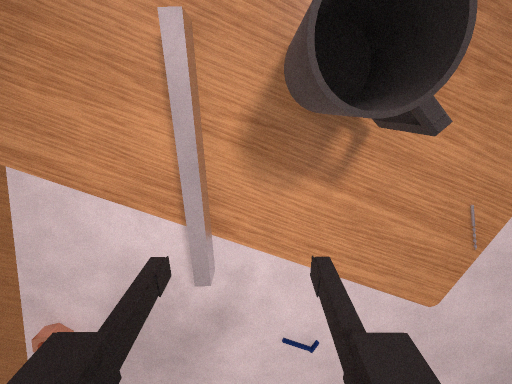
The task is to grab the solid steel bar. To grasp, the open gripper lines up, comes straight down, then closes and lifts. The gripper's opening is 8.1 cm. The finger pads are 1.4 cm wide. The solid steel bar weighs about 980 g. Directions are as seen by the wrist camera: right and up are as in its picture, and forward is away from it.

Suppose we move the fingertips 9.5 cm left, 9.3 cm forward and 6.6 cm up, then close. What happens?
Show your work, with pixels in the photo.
Open fingertips: (107, 168) and (190, 168)
Their height above the table: 1.4 cm
Way in: a finger hits the solid steel bar at (186, 164).
Answer: A finger hits the solid steel bar on the way in.

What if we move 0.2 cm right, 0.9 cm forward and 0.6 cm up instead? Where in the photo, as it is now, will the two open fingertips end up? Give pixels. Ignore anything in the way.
(179, 251) and (310, 250)

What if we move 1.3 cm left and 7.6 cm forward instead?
(186, 239) and (276, 239)
